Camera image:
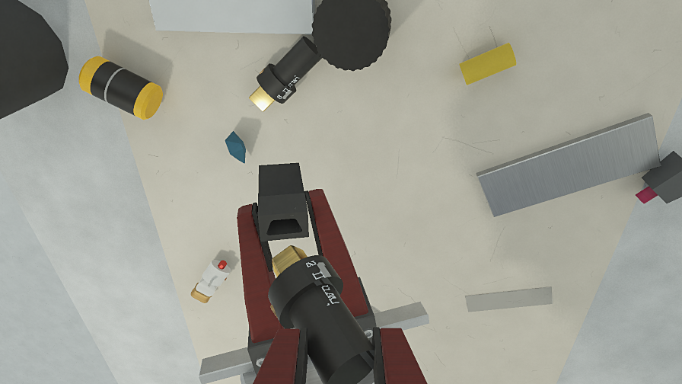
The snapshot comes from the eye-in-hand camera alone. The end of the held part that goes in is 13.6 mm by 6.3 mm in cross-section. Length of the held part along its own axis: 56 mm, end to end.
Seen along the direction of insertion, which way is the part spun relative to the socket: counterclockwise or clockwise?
It's spun counterclockwise.
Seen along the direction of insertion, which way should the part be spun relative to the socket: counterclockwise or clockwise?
It should be spun clockwise.
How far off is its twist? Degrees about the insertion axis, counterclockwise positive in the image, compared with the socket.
+26.7
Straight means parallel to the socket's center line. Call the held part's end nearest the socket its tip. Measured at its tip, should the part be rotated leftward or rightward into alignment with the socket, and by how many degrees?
Rightward, 16.5°
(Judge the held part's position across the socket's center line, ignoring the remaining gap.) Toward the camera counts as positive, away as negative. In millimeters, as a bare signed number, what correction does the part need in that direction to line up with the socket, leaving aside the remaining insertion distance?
4.3
